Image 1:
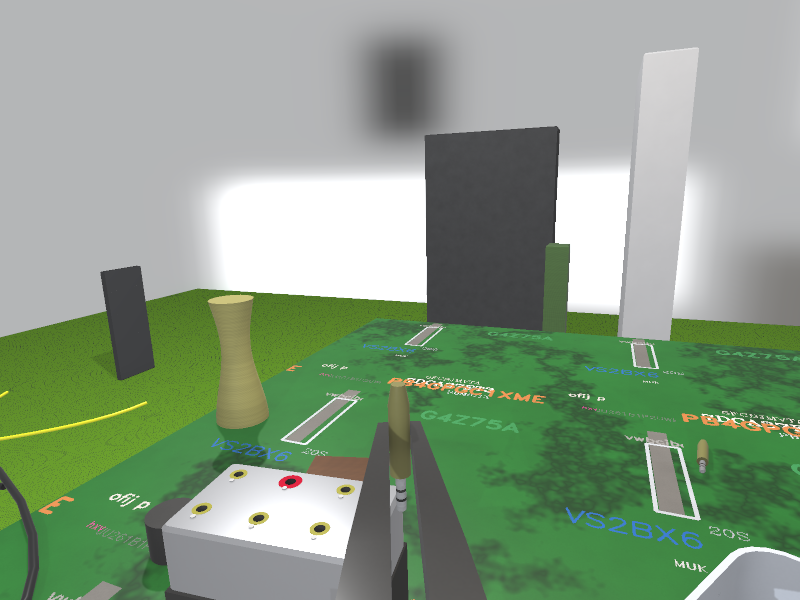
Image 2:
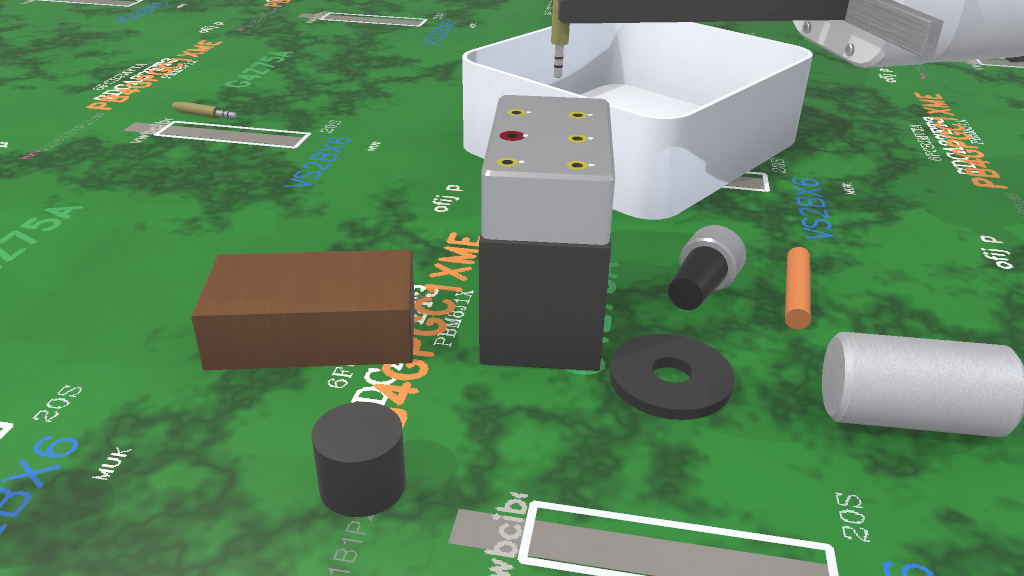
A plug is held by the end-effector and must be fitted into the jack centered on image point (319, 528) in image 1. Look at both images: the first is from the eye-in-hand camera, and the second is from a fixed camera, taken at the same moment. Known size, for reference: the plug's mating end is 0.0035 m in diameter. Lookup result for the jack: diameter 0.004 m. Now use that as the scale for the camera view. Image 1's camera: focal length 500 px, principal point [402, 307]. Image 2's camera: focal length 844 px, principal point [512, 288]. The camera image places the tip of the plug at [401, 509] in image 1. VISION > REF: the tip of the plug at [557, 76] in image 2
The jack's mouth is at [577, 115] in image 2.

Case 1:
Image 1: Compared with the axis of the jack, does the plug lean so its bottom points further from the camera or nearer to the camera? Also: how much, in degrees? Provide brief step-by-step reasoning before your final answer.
If it were straight, the plug would be seen about 55° from end-on
It's seen about 55° from end-on
Its top leans 55 - 55 = 0°
Final answer: 0°
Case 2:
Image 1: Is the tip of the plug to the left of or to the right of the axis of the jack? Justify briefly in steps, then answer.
Bottom at [401, 509], jack at [319, 528]
Gap along the axis ≈ 6.0 mm
Pushed straight in, it lands at [402, 525]
Its miss has a component of 82.4 px to the right
Scale that way ≈ 2.91 px/mm
Offset = 82.4 / 2.91 = 28.3 mm
Final answer: Right
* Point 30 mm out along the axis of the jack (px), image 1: [314, 449]
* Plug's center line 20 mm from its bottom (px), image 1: [400, 457]
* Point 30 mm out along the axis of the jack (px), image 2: [582, 37]
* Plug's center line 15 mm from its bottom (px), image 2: [559, 40]
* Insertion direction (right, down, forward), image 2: [-0.02, 0.85, 0.53]
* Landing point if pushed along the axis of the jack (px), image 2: [557, 91]
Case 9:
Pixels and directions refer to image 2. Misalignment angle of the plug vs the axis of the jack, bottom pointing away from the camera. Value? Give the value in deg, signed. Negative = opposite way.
0
